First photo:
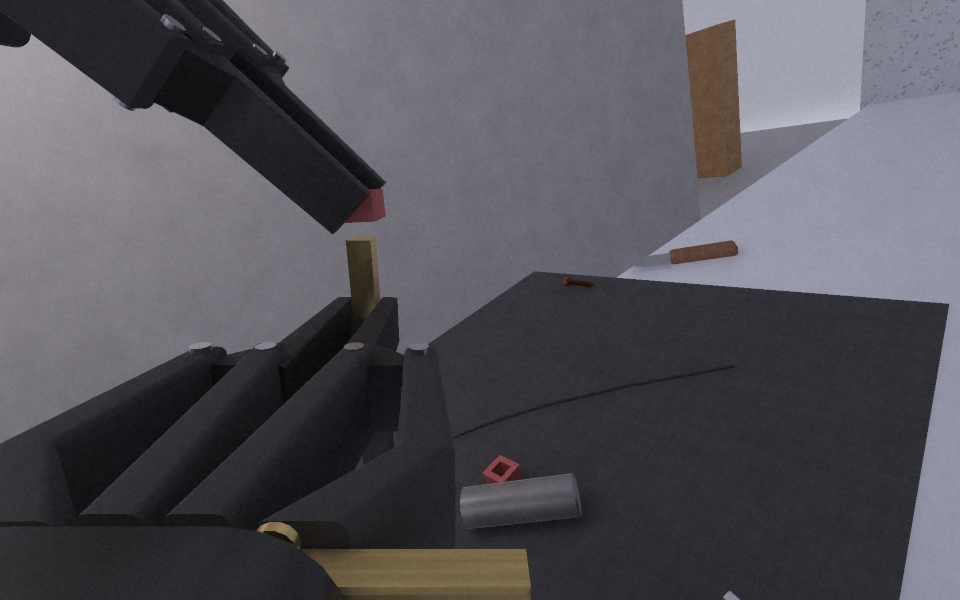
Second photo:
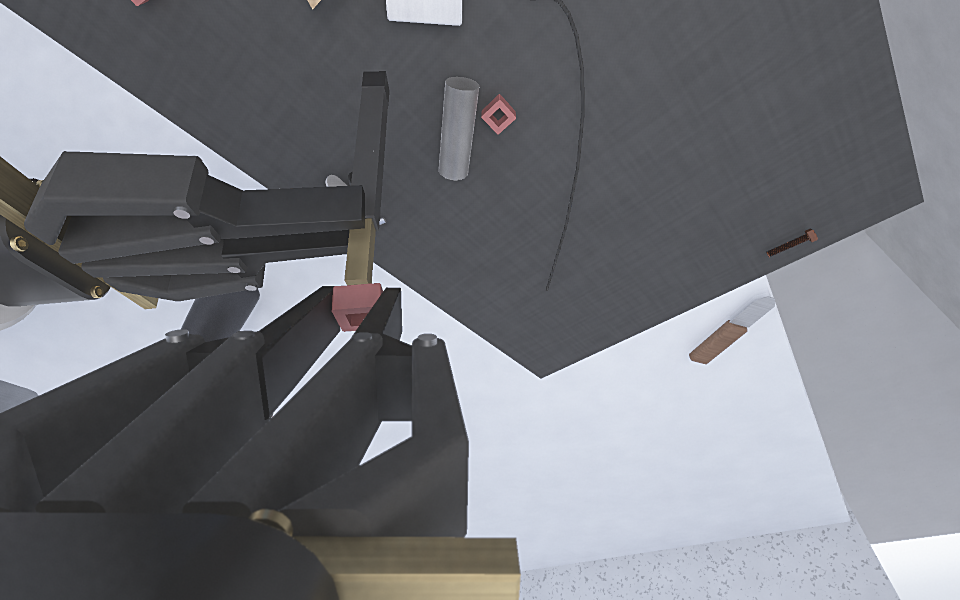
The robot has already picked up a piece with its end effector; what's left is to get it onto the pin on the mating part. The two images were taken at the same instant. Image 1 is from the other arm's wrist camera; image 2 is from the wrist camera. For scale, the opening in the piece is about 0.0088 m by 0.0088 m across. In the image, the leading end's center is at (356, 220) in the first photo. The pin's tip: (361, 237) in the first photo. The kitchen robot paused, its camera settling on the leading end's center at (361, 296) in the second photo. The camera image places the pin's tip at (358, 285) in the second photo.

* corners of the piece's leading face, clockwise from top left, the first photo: (324, 224), (340, 219), (386, 216), (375, 221)
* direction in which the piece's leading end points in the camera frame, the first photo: [0.05, 0.96, 0.28]
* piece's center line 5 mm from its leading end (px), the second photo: (361, 308)
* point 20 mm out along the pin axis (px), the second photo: (353, 335)
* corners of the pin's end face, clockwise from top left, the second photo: (344, 280), (366, 279), (371, 290), (349, 290)
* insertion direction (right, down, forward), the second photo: [-0.05, -0.89, 0.46]
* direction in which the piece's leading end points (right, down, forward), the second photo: [-0.11, -0.86, 0.50]
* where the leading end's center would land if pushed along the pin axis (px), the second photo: (362, 283)
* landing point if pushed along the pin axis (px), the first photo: (358, 236)

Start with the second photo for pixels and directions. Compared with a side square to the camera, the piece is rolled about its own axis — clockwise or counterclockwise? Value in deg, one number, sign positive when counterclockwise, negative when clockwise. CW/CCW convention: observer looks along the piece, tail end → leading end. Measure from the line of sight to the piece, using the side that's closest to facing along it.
+12.4

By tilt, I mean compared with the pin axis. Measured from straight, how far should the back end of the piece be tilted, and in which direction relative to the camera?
4.2°, away from the camera

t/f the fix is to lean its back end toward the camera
false

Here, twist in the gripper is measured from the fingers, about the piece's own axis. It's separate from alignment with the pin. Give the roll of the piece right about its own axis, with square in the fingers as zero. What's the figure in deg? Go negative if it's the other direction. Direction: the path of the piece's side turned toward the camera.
-0.2

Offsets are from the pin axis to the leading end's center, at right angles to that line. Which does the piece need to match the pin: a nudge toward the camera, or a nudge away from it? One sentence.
It needs a nudge away from the camera.

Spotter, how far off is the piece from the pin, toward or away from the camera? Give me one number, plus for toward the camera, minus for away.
+2 mm

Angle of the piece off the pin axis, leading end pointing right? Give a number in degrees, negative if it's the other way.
-2.5

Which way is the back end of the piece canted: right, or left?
It's canted right.

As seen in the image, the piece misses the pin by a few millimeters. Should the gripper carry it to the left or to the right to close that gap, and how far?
To the left, 2 mm

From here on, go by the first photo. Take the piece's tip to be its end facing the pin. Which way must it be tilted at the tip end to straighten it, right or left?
left

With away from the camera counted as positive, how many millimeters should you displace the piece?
-2 mm

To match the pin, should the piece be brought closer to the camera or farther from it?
Closer
